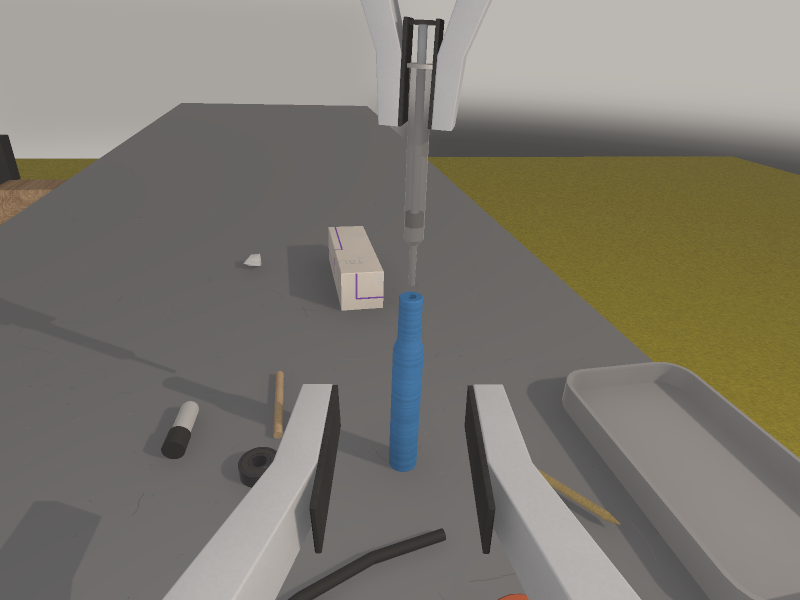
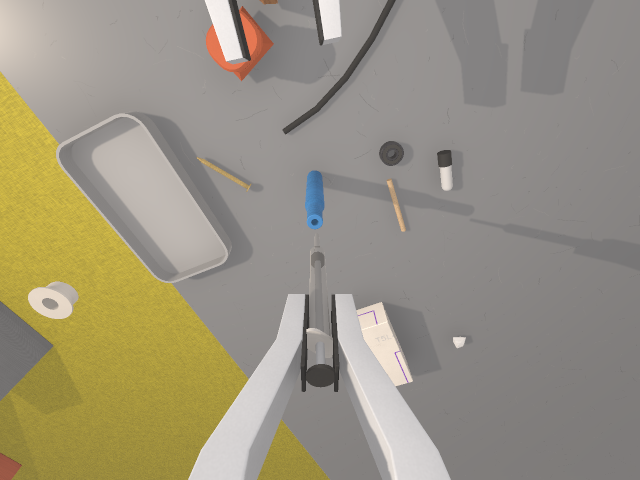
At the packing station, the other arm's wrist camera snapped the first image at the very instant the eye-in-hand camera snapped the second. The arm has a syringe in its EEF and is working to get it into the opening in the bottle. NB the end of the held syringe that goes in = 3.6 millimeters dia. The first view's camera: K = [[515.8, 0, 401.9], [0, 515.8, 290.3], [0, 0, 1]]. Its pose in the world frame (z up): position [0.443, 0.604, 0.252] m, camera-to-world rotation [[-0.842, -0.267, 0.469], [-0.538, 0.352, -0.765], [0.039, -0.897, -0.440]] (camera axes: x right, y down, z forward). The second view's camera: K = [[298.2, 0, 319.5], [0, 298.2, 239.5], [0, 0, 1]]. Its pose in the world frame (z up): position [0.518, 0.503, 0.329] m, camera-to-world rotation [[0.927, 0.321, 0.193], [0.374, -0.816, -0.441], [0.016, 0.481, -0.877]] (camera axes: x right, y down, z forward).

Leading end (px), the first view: (411, 284)
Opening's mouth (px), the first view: (411, 296)
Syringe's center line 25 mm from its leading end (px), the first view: (413, 234)
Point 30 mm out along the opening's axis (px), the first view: (414, 234)
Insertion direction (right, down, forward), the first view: [-0.04, 0.90, 0.44]
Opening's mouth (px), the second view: (314, 222)
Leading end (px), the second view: (316, 234)
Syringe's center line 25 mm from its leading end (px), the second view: (317, 253)
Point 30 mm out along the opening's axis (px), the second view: (314, 244)
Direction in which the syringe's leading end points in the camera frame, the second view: [-0.02, -0.48, 0.88]
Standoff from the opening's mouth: 1.9 mm
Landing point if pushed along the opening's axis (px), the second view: (316, 233)
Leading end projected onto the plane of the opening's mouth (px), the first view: (411, 288)
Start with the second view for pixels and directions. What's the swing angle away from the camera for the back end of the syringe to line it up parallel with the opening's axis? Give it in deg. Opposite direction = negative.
0
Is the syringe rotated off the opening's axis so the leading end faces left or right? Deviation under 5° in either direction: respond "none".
none
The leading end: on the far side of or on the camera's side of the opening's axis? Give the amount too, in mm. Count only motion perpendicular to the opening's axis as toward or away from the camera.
8.6 mm to the far side
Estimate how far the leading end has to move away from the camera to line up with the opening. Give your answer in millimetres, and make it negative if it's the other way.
-8.6
